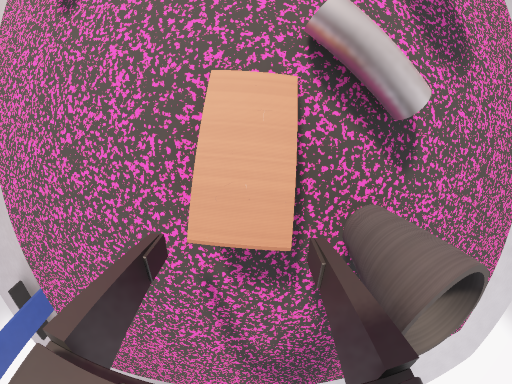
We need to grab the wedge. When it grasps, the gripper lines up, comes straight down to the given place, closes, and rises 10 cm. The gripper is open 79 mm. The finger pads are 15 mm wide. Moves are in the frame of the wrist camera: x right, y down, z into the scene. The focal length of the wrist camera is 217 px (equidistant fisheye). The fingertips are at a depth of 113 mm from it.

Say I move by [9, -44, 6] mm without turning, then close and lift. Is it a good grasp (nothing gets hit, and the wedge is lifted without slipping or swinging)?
Yes.

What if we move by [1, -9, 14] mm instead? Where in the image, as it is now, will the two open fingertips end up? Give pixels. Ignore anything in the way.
[175, 226] and [305, 229]

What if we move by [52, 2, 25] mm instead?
[257, 241] and [368, 238]

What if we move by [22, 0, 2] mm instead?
[204, 246] and [343, 246]
